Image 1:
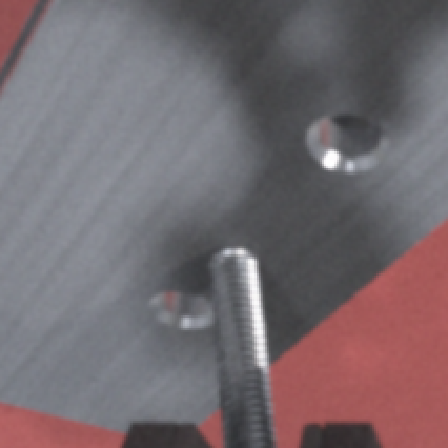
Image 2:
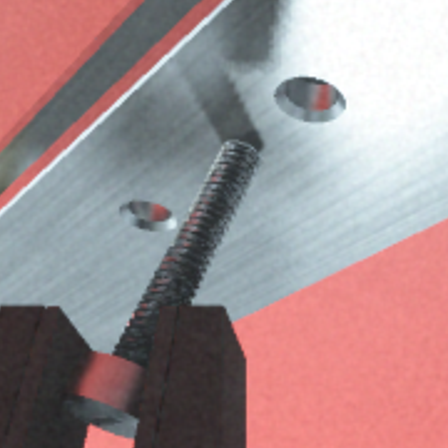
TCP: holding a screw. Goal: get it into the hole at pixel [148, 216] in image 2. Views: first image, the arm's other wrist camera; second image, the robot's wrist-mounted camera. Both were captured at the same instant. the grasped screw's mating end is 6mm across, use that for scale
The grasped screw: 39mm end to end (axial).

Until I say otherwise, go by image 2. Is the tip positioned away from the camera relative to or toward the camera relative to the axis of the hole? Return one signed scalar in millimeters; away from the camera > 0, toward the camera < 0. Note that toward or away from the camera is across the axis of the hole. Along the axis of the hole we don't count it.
-25.3
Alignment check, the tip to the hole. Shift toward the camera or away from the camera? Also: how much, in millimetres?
25.3 mm away
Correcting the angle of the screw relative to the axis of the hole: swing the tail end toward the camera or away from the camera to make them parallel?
Toward
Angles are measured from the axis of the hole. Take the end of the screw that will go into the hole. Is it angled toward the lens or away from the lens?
Toward the lens
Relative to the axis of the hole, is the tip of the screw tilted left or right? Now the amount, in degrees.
12 deg right
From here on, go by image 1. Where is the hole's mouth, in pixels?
(348, 143)
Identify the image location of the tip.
(233, 263)
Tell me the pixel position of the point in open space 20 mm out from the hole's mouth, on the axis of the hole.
(333, 287)
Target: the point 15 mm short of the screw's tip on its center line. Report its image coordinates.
(242, 358)
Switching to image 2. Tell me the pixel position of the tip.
(243, 152)
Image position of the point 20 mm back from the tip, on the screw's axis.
(179, 275)
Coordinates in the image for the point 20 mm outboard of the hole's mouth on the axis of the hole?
(112, 332)
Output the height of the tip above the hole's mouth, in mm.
0.7
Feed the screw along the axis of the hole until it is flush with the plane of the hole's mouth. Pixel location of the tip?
(244, 148)
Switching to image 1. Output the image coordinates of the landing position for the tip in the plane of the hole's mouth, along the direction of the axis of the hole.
(234, 258)
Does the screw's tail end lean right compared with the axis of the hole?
Yes
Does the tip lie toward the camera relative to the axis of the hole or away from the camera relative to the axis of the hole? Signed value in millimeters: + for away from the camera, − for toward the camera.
+25.2
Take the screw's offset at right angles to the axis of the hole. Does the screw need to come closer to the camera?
Yes.
